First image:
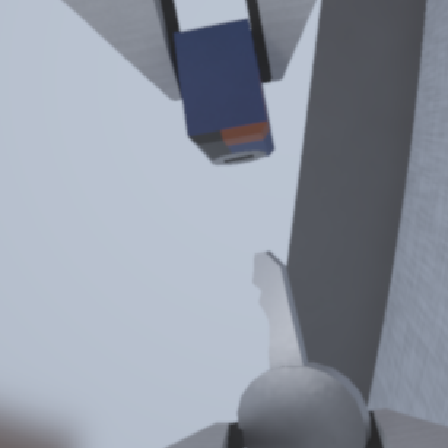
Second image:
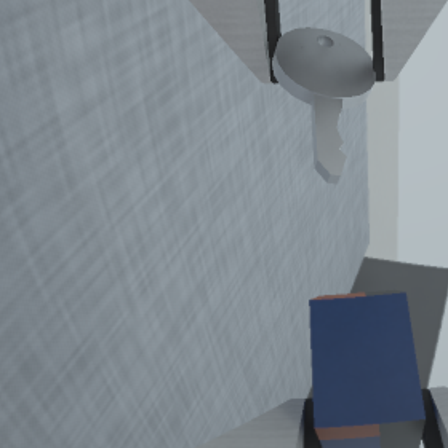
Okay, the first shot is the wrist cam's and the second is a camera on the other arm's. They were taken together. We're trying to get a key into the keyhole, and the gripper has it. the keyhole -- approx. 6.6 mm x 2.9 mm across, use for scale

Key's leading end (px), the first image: (262, 252)
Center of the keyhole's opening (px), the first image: (238, 158)
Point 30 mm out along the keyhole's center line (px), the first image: (264, 295)
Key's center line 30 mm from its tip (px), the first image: (301, 420)
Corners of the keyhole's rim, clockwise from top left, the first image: (222, 160), (253, 154), (254, 156), (224, 162)
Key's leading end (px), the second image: (333, 179)
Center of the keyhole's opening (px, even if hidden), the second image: (365, 340)
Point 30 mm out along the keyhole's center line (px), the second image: (353, 214)
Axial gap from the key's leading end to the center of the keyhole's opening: 2.14 cm
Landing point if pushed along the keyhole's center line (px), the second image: (340, 283)
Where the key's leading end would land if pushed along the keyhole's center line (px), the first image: (240, 132)

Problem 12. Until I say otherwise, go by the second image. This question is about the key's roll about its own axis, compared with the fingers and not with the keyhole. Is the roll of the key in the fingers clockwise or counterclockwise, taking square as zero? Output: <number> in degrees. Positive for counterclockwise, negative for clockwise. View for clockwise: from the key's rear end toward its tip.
22

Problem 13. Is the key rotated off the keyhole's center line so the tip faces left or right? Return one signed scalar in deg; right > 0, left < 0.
1

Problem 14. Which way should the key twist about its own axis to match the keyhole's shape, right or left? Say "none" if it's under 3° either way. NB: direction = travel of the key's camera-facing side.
Left

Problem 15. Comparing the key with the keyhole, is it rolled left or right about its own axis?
Right

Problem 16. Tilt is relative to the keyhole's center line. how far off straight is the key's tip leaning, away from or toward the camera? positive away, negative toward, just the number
+2°

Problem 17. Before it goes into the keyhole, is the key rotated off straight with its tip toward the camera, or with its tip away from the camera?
It's rotated with its tip away from the camera.

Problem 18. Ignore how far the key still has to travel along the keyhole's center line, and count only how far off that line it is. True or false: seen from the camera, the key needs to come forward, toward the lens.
False

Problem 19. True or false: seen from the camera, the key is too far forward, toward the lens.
True
